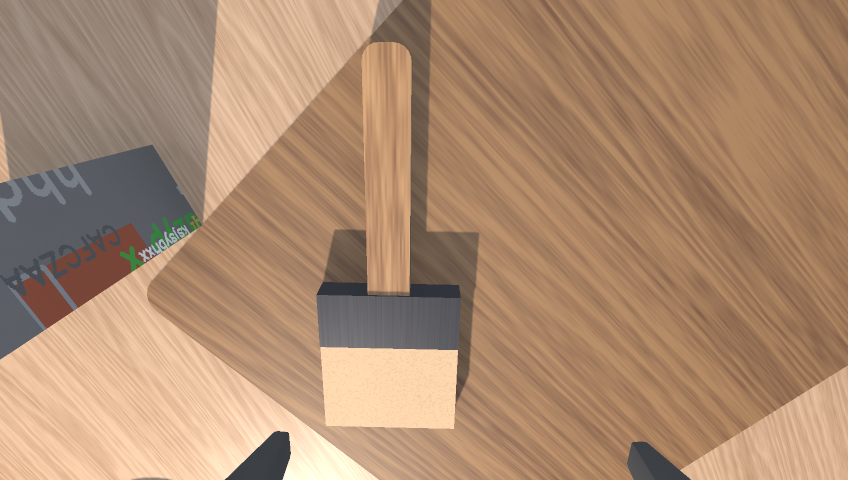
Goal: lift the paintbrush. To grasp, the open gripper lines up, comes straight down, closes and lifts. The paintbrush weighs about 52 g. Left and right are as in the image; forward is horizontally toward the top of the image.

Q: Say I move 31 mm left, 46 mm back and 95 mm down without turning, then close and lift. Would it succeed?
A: Yes.

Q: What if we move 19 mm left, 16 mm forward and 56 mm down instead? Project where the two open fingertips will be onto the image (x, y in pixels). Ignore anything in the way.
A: (277, 285) and (516, 292)

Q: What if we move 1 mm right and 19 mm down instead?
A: (313, 393) and (606, 402)

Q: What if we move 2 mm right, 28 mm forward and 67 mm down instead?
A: (341, 243) and (572, 249)

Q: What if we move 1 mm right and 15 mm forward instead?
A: (288, 392) and (644, 402)

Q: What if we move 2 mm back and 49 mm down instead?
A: (330, 341) and (571, 348)

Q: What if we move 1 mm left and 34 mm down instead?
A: (317, 361) and (581, 369)
